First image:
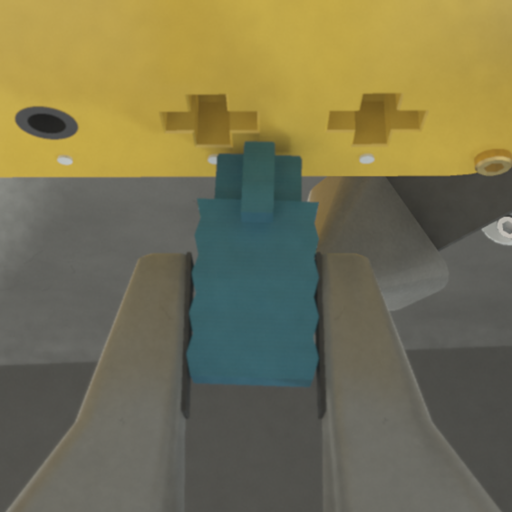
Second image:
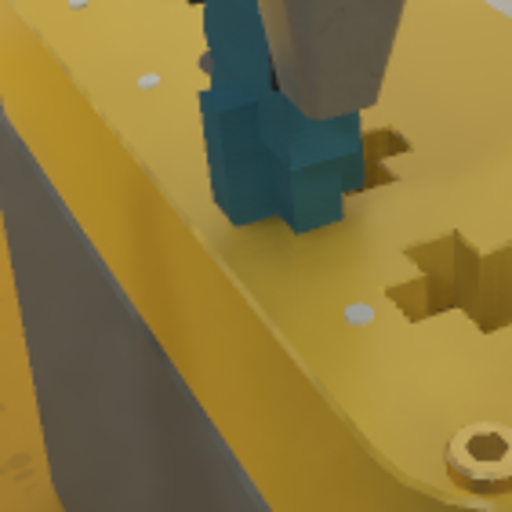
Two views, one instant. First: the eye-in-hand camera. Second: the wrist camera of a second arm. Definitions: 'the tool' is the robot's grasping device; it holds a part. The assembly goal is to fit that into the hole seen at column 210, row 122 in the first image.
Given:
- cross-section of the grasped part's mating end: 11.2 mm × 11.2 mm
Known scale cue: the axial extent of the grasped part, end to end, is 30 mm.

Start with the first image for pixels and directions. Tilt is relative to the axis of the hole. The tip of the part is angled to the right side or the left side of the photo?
It is angled to the right side.

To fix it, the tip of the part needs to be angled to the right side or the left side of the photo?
It needs to be angled to the left side.

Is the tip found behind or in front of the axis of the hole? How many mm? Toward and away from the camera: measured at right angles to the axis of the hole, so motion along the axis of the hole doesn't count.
6.9 mm behind

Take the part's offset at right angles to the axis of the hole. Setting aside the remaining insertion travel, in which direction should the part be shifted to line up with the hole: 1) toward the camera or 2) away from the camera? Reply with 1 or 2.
1

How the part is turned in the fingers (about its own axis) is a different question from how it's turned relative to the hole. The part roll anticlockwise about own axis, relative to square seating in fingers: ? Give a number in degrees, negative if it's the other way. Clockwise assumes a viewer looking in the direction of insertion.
0

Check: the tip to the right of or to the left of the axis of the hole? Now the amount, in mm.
6.5 mm right

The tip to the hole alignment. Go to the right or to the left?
left

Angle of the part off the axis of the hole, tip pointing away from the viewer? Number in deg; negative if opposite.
-1
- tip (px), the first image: (259, 161)
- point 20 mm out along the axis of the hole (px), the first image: (205, 271)
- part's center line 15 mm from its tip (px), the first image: (255, 266)
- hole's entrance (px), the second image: (338, 154)
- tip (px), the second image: (290, 196)
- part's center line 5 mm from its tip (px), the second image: (284, 140)
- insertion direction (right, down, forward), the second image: [0.03, 0.88, 0.47]
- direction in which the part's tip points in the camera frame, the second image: [0.06, 0.89, 0.46]
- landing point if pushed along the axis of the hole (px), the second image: (291, 213)
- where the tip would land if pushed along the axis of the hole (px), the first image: (259, 151)

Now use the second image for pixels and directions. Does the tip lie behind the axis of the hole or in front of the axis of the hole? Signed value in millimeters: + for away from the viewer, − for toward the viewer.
-8.5

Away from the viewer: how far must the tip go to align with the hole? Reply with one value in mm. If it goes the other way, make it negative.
8.5
